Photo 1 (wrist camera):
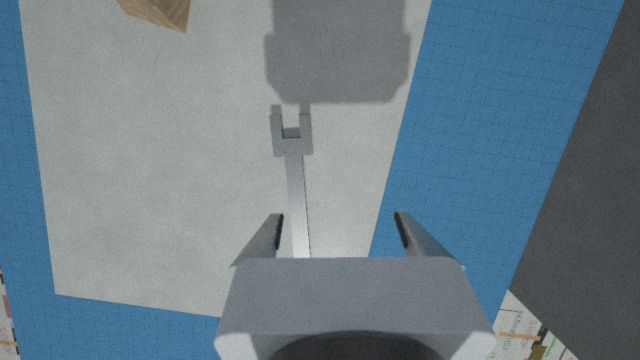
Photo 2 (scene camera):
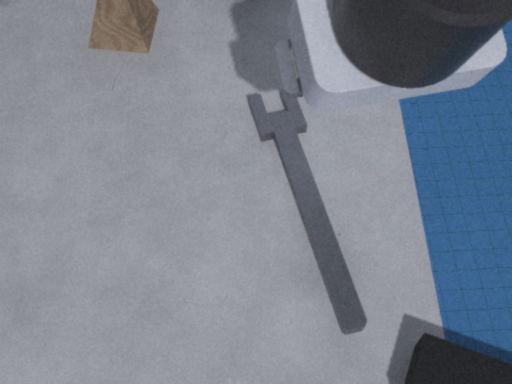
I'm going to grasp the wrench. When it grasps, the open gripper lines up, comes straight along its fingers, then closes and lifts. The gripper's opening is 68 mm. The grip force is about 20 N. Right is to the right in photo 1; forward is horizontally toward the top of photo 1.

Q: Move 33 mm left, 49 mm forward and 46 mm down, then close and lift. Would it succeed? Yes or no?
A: No

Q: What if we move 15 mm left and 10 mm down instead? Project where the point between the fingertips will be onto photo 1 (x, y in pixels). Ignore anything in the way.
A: (314, 208)

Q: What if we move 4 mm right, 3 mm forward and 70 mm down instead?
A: (338, 178)

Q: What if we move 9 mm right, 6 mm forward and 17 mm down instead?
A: (350, 196)

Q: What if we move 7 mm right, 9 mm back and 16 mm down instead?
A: (347, 217)
